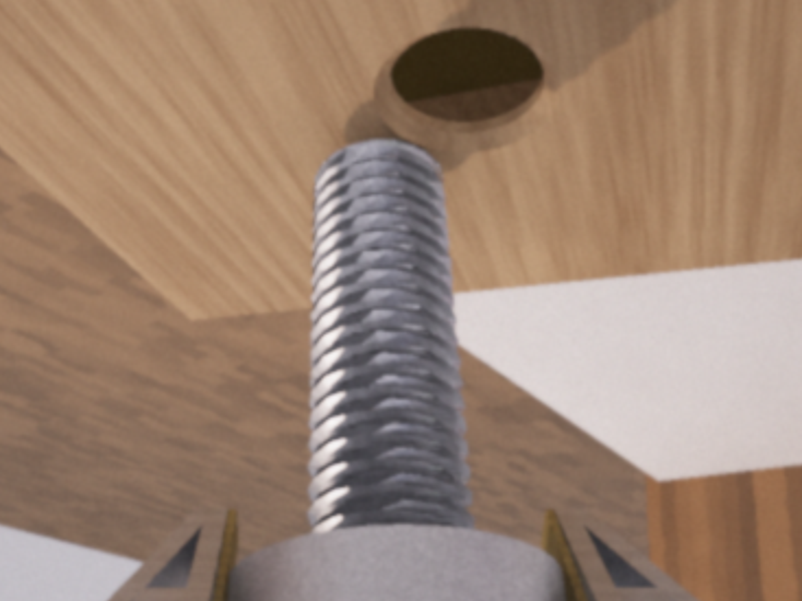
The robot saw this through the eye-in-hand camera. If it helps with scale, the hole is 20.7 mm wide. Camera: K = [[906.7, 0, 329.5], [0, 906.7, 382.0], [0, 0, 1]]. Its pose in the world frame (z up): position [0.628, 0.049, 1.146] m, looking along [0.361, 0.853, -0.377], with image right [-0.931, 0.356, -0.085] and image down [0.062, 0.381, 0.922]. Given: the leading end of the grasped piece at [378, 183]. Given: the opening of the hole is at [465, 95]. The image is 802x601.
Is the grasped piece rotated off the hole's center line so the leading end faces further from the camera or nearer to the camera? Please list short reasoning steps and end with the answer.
If it were straight, the grasped piece would be seen about 55° from end-on
It's seen about 46° from end-on
Its rear end leans 55 - 46 = 9° nearer to the camera, so its leading end points further from the camera
Answer: Further
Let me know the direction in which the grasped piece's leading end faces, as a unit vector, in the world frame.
[0.13, 0.12, -0.98]
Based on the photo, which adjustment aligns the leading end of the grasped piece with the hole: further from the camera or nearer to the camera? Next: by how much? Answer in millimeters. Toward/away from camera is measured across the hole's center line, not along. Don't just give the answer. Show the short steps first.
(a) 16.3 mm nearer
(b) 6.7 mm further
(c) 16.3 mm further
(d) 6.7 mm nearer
Leading end at [378, 183], hole at [465, 95]
Gap along the axis ≈ 3.2 mm
Pushed straight in, it lands at [379, 165]
Its miss has a component of 72.6 px further from the camera
Scale that way ≈ 4.46 px/mm
Offset = 72.6 / 4.46 = 16.3 mm
Answer: a
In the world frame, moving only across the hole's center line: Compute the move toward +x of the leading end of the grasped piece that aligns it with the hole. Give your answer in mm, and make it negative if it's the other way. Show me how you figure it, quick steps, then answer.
Move to the right ≈ 11.6 mm, along [-0.95, 0.31, 0.00]
Move further from the camera ≈ -16.3 mm, along [0.31, 0.95, 0.00]
x: 11.6 × -0.95 + -16.3 × 0.31 = -16.1 mm
Answer: -16.1
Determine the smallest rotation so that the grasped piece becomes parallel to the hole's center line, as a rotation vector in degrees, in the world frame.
[-7, 8, 0]
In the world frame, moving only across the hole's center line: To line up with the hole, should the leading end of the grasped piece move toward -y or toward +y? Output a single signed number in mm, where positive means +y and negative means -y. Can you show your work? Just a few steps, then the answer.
Move to the right ≈ 11.6 mm, along [-0.95, 0.31, 0.00]
Move further from the camera ≈ -16.3 mm, along [0.31, 0.95, 0.00]
y: 11.6 × 0.31 + -16.3 × 0.95 = -11.9 mm
Answer: -11.9
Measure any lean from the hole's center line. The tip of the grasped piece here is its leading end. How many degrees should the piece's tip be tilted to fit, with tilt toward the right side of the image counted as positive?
5°
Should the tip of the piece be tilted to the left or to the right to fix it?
The tip should be tilted to the right.
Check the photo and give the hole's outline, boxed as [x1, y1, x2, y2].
[388, 39, 544, 143]
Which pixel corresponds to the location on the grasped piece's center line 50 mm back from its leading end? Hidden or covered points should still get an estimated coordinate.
[389, 487]
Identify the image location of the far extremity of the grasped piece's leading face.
[378, 223]
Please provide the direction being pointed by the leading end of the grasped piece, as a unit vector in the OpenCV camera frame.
[0.00, -0.86, 0.52]
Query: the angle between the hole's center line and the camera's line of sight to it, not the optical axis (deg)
50°
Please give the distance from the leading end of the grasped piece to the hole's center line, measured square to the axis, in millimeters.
20.0 mm
